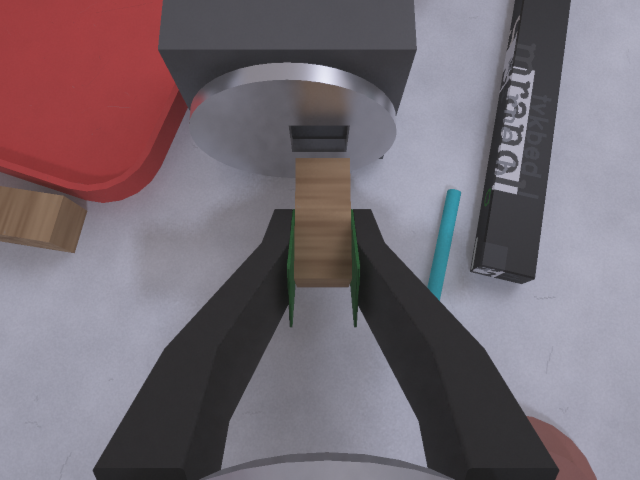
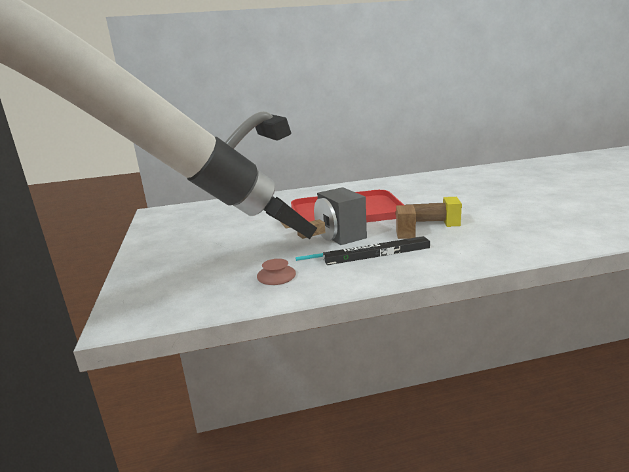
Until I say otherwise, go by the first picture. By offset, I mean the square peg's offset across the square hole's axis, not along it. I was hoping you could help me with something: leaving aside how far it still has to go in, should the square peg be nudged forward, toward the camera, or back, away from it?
forward

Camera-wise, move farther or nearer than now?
Nearer

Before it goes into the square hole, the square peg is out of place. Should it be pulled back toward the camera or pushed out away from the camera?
Pulled back

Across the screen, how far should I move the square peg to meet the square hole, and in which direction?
1 mm to the left

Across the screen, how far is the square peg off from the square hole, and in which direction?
1 mm to the right
